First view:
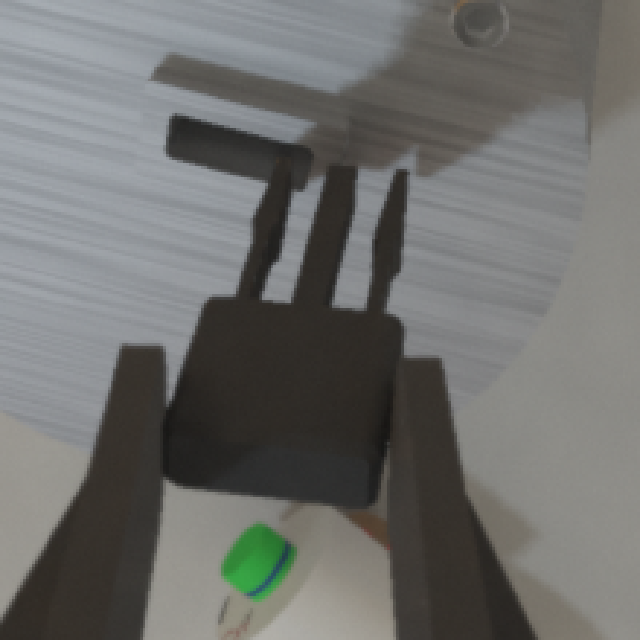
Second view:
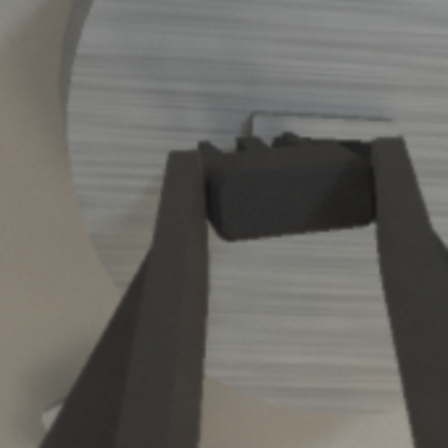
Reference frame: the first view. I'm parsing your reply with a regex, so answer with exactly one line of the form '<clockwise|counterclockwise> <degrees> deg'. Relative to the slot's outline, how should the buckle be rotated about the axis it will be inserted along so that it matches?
clockwise 9 deg

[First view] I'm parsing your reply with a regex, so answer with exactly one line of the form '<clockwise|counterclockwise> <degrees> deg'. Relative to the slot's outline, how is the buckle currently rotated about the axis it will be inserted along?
counterclockwise 9 deg

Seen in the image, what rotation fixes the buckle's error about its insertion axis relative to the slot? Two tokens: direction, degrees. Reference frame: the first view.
clockwise 9

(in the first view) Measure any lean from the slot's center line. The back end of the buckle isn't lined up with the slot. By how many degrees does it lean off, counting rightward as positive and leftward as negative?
+2°

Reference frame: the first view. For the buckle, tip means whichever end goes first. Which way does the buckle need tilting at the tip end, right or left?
Right

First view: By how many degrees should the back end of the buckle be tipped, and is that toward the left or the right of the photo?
2°, toward the left.

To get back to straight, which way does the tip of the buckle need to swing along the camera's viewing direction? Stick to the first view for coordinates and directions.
Away from the camera

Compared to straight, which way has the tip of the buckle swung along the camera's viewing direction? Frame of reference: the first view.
Toward the camera

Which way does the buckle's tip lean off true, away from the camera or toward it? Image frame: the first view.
Toward

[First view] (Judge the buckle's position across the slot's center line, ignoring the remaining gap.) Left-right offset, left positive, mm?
-12.4 mm
